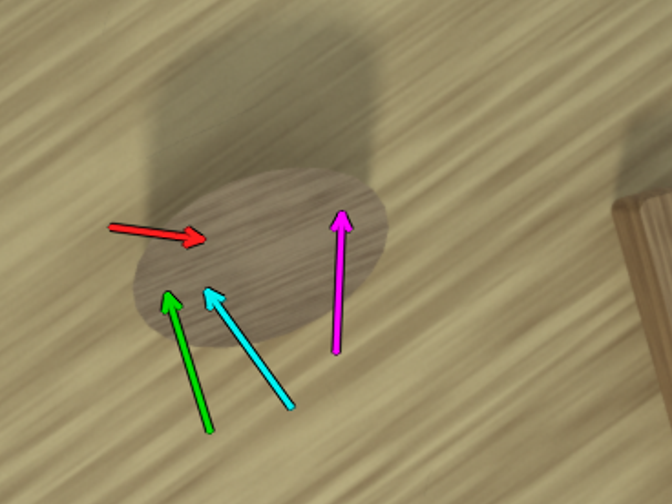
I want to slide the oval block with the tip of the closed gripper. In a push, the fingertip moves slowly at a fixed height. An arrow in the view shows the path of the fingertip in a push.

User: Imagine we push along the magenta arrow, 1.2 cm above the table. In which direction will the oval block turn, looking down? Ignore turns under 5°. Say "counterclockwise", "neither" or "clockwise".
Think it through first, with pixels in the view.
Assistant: The push goes from (336, 351) to (342, 214).
In the view, it goes mostly up.
The center of mass is at (257, 252).
The push's line passes right of the center of mass.
Pushing up, right of the center of mass, turns it counterclockwise.
Answer: counterclockwise
